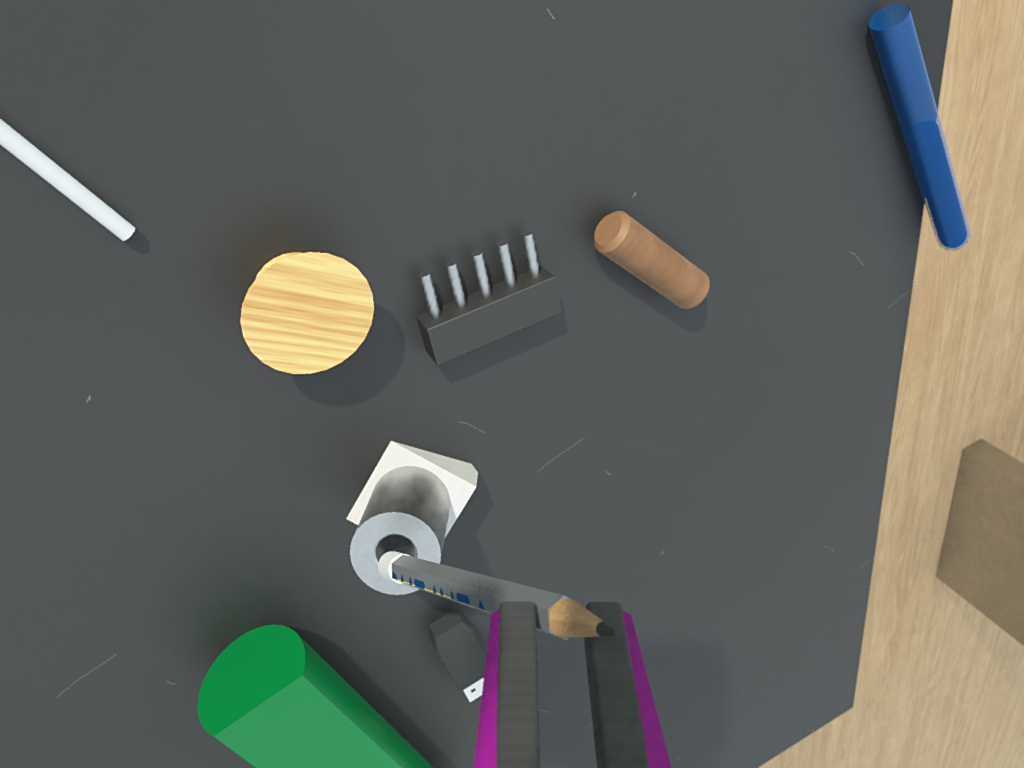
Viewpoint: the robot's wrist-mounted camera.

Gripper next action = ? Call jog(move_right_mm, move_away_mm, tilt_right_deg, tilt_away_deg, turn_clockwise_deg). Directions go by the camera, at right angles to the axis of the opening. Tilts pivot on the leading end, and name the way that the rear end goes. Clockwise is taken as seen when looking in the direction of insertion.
jog(0.4, 2.5, -19, 28, 0)
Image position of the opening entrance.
(395, 554)
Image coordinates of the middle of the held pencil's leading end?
(390, 565)
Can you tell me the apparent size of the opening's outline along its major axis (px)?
41 px
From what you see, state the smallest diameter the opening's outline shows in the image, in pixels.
37 px
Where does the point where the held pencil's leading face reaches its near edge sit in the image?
(391, 554)
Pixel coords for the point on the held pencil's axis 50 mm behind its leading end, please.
(466, 588)
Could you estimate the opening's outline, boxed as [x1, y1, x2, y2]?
[375, 535, 415, 572]
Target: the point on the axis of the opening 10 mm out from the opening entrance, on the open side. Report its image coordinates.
(390, 571)
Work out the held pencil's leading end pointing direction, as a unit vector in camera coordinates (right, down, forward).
[-0.45, 0.11, 0.89]
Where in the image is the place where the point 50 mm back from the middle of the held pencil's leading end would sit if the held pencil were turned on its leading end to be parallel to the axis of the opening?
(354, 683)
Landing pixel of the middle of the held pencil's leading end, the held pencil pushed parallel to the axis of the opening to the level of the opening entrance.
(396, 545)
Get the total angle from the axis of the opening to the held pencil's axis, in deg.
34 degrees
